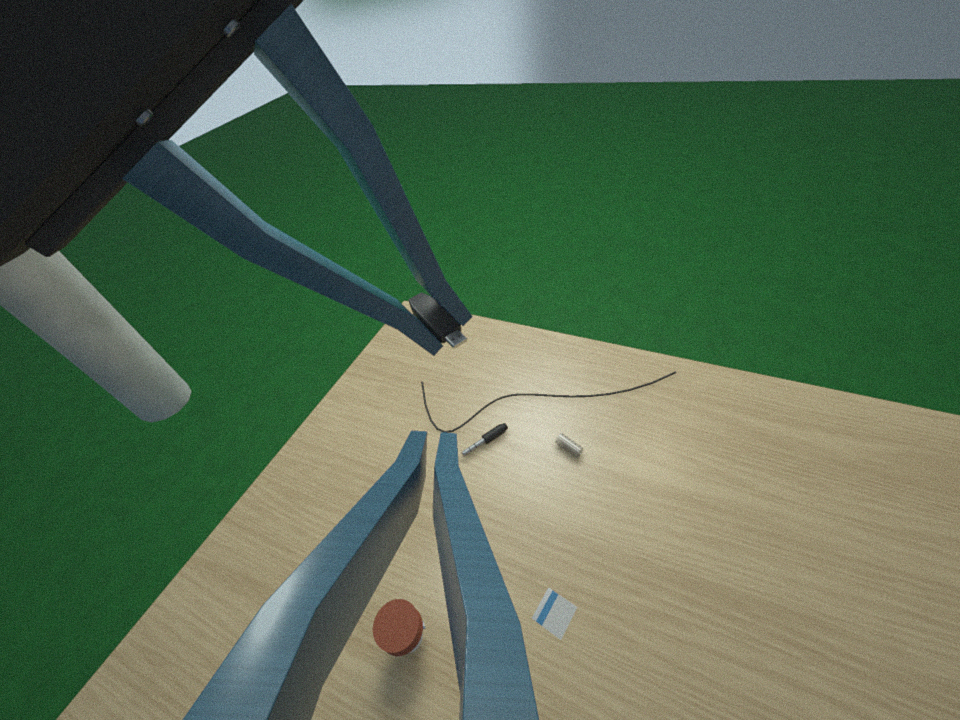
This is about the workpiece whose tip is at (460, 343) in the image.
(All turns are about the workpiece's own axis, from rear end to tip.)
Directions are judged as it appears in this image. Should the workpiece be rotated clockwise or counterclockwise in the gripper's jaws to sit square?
Counterclockwise
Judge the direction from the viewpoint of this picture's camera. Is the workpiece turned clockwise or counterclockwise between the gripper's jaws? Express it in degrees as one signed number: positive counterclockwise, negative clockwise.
-24
